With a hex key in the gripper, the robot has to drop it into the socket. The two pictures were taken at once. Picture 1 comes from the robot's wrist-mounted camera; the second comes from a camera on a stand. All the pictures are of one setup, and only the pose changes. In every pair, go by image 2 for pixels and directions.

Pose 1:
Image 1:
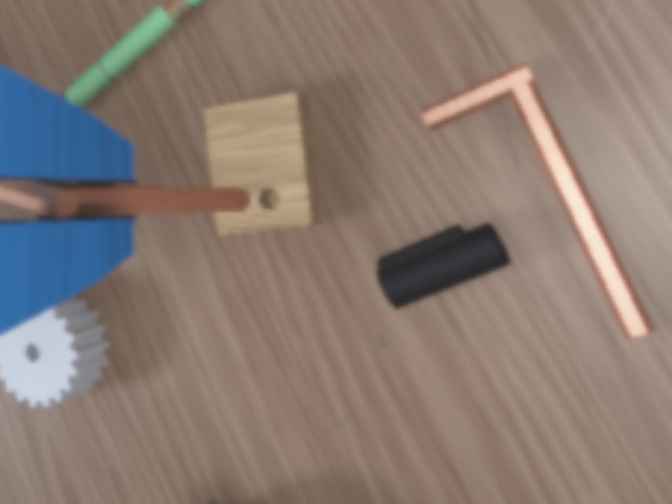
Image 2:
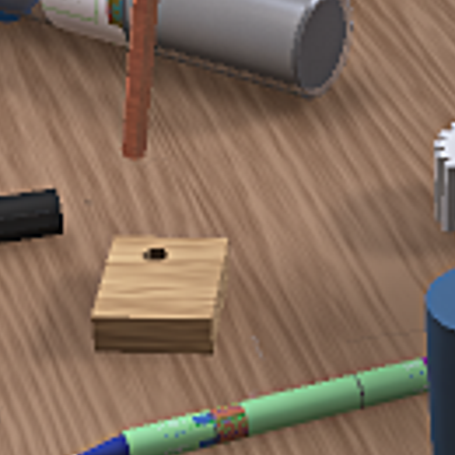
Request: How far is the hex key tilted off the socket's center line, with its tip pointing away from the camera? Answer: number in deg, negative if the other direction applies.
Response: 4

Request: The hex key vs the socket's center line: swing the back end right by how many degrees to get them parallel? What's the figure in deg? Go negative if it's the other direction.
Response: -8

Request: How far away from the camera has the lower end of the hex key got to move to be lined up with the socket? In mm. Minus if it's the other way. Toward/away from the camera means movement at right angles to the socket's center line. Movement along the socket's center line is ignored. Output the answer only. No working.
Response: -0.5
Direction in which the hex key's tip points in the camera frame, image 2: [-0.11, 0.73, 0.68]

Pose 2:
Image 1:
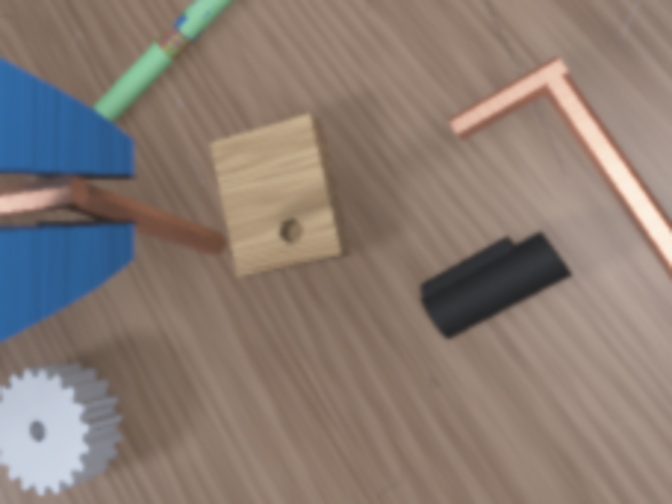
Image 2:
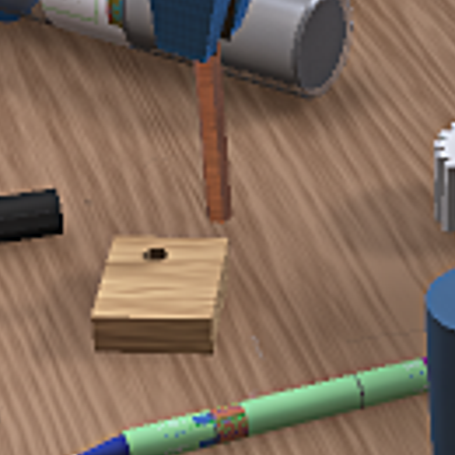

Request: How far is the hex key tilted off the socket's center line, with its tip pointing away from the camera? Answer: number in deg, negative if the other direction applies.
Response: 7

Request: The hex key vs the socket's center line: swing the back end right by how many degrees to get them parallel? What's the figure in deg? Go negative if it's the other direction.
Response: 1

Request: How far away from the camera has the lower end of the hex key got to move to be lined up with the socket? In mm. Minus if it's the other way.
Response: 2.3
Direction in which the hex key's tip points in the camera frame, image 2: [0.05, 0.68, 0.73]

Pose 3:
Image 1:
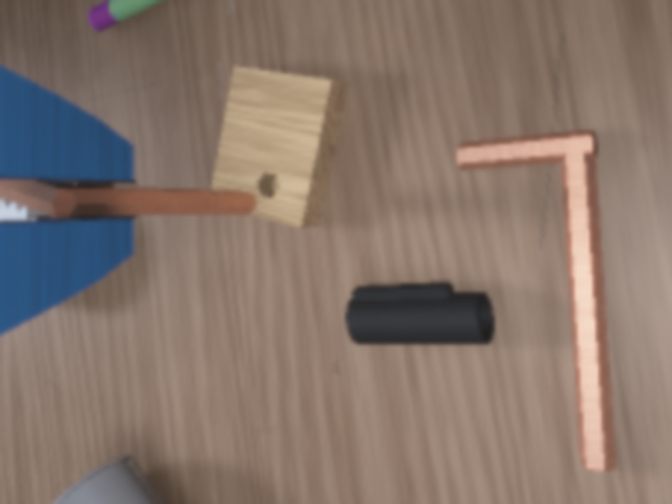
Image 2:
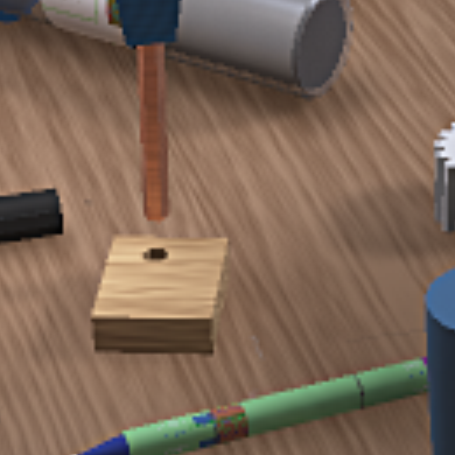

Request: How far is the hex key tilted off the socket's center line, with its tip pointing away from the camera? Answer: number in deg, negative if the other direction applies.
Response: 1

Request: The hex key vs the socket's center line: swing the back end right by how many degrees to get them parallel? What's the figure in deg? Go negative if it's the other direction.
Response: -2

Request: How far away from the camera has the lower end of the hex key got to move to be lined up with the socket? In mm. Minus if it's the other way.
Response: -4.4
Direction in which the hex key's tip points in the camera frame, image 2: [0.00, 0.76, 0.65]
